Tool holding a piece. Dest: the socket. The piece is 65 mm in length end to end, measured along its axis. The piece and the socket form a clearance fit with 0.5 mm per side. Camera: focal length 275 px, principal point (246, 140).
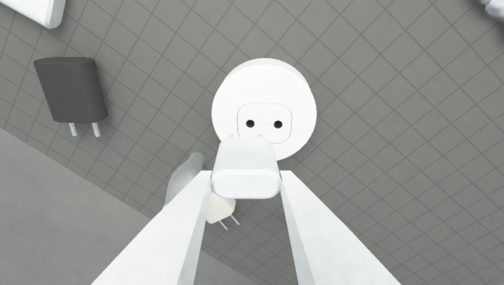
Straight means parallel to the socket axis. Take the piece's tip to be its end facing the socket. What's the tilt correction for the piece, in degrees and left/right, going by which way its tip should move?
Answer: 4° right
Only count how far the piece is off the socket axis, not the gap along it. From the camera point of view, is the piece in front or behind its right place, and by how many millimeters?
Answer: Behind, 6.3 mm
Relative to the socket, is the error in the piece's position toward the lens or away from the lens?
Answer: Away from the lens
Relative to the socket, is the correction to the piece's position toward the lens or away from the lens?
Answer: Toward the lens
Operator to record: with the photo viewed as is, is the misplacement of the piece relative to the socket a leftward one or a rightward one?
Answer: Leftward
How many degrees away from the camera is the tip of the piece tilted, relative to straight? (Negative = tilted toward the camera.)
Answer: 8°
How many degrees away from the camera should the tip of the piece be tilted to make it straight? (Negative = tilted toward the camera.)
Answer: -8°
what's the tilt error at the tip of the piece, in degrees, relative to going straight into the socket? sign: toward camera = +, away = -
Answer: -8°
